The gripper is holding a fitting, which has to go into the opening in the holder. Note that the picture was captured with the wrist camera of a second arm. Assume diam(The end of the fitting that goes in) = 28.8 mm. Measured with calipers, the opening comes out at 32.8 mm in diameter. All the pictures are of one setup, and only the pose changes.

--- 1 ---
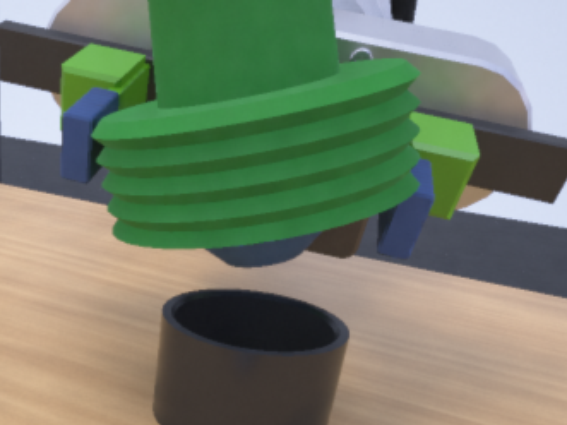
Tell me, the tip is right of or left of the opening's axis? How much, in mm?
Left, 0.3 mm
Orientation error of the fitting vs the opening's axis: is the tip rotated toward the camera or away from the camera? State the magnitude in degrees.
Away, 3°
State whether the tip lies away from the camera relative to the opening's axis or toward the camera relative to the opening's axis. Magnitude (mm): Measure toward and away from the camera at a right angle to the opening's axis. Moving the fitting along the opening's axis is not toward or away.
Away, 3.7 mm
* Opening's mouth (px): (254, 318)
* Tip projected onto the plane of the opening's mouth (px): (254, 312)

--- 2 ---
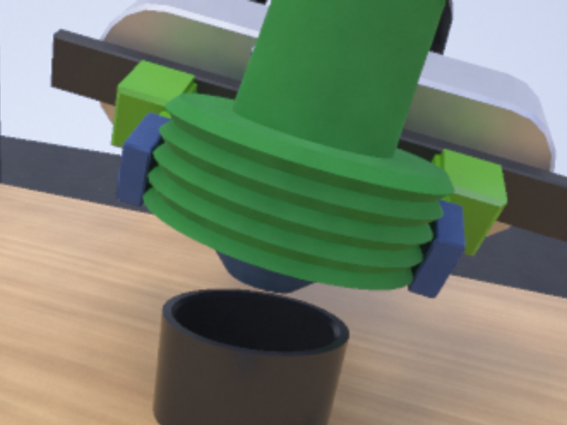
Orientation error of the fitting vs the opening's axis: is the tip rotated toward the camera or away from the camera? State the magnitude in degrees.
Away, 1°
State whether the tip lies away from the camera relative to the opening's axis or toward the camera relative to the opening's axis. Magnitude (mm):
Away, 12.4 mm
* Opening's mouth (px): (254, 318)
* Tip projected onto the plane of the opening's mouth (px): (257, 299)

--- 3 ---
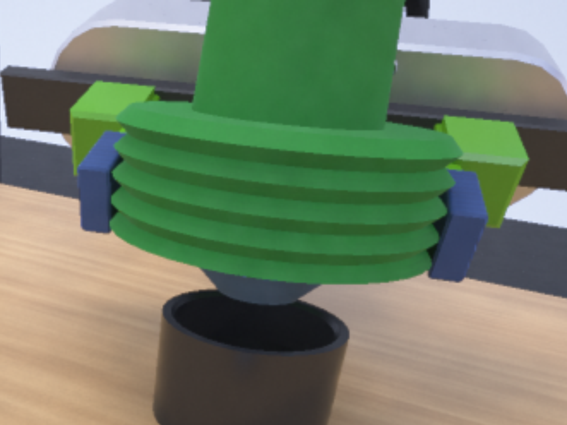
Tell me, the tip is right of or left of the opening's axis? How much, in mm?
Left, 0.3 mm
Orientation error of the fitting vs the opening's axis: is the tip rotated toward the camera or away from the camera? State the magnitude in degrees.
0°
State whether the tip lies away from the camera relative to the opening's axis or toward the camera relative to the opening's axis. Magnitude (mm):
Toward, 5.9 mm
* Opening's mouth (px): (254, 318)
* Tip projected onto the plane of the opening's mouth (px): (251, 327)

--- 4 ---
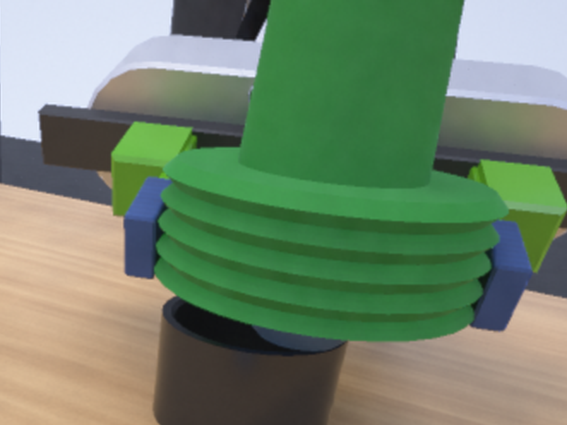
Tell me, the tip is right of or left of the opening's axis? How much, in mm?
Right, 8.9 mm
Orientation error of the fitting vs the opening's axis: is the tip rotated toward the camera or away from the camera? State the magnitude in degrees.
0°
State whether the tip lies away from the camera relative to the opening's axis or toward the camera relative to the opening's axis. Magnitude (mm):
Toward, 6.1 mm
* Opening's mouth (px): (254, 318)
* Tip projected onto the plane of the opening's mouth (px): (297, 335)

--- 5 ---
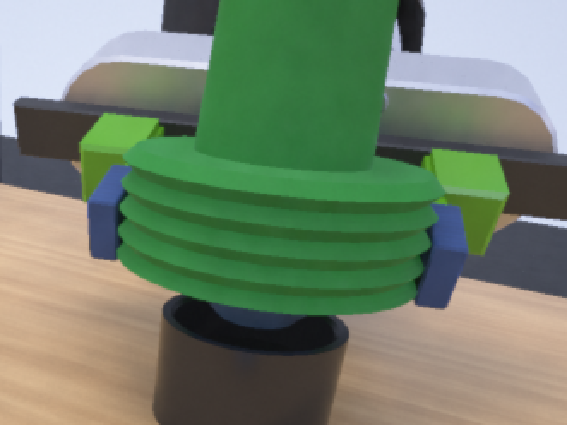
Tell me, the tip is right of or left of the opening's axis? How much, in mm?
0.0 mm
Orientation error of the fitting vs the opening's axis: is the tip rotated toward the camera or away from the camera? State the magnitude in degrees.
0°
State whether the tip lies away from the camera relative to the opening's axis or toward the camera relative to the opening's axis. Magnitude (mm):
0.0 mm
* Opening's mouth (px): (254, 318)
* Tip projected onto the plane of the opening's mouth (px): (254, 318)
